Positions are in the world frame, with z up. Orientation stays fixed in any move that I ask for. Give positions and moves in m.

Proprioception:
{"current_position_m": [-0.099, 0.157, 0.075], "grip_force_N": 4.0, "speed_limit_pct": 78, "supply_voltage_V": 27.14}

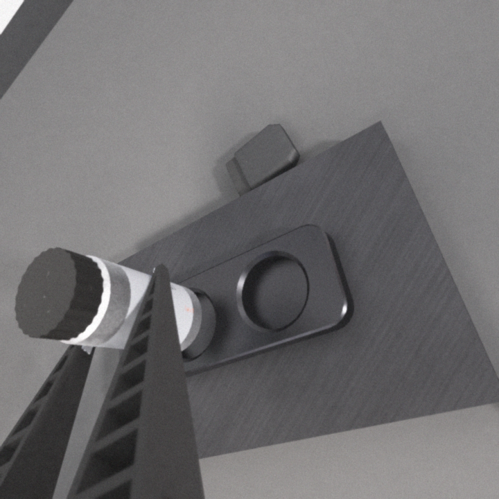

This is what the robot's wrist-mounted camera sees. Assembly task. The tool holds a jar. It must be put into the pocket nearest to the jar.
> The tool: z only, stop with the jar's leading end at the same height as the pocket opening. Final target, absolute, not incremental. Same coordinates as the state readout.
[-0.099, 0.157, 0.061]

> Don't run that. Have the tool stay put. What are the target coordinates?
[-0.099, 0.157, 0.075]

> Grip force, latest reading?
4.0 N
